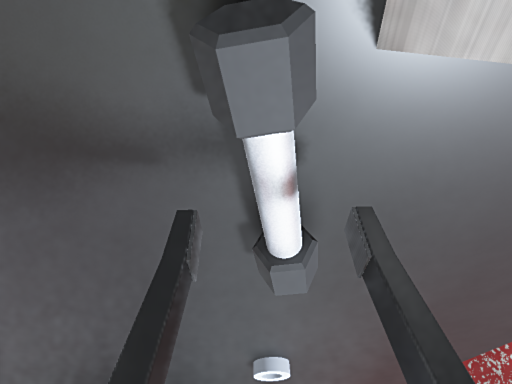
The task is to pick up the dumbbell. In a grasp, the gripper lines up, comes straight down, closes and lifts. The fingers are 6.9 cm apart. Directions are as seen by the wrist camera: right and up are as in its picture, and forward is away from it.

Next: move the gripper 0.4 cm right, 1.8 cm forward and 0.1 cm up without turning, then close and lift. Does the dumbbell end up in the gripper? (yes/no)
no
